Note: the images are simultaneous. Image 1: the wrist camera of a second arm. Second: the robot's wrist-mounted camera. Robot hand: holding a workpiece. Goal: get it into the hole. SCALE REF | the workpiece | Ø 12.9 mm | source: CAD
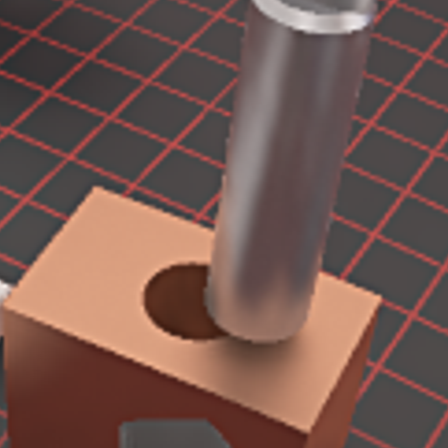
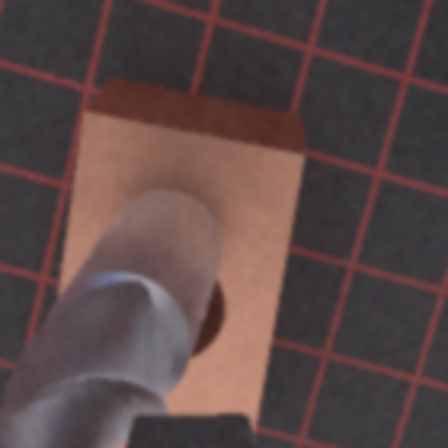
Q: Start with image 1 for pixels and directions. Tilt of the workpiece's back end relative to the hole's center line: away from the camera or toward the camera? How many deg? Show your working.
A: If it were straight, the workpiece would be seen about 44° from end-on
It's seen about 45° from end-on
Its back end leans 45 - 44 = 1° away from the camera, so its leading end points toward the camera
Final answer: away, 1 degree
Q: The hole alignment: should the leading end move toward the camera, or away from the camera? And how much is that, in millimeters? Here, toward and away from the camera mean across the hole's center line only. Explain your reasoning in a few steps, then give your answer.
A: Image 1: leading end at [256, 310], hole at [196, 300]
Image 2: leading end at [166, 244], hole at [167, 306]
Let g be the gap along the axis, d the offset away from image 1's camera, and s the offset to the right in image 1
s ≈ 7.5 mm
In image 1 it looks -0.4 mm out along the axis: 0.69 g + 0.72 d - 0.02 s = -0.4
In image 2 it looks -1.9 mm across the axis (right is positive): -0.91 d - 0.42 s = -1.9
Solving: g = 1.1 mm, d = -1.4 mm
Final answer: away, 1.4 mm
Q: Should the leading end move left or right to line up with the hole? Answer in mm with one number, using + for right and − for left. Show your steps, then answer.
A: Leading end at [256, 310], hole at [196, 300]
Gap along the axis ≈ 1.1 mm
Pushed straight in, it lands at [255, 316]
Its miss has a component of 60.6 px right
Scale that way ≈ 8.1 px/mm
Offset = 60.6 / 8.1 = 7.5 mm
Final answer: -7.5
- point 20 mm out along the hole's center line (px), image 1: [208, 179]
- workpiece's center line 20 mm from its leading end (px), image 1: [279, 186]
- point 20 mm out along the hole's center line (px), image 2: [155, 355]
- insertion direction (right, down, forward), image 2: [-0.10, -0.35, 0.93]
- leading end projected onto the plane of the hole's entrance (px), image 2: [167, 242]
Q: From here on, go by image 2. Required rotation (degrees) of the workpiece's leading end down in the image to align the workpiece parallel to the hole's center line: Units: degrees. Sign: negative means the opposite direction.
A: -2
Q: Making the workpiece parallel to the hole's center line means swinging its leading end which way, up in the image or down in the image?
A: up
